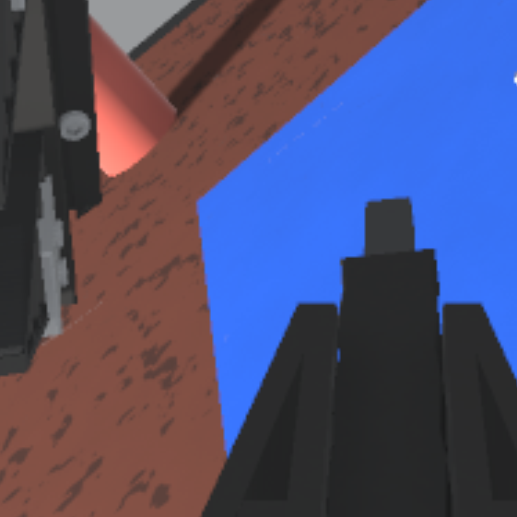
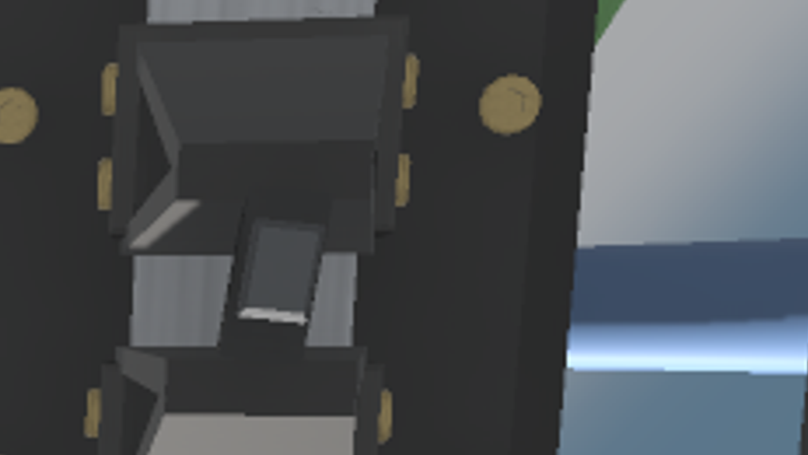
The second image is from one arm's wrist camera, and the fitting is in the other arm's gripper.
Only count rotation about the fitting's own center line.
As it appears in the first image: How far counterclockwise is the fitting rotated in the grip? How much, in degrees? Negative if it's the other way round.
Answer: 6.8
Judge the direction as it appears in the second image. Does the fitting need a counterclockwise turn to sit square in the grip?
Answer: Yes
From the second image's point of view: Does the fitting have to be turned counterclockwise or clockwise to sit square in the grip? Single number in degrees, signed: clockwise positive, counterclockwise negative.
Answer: -6.8
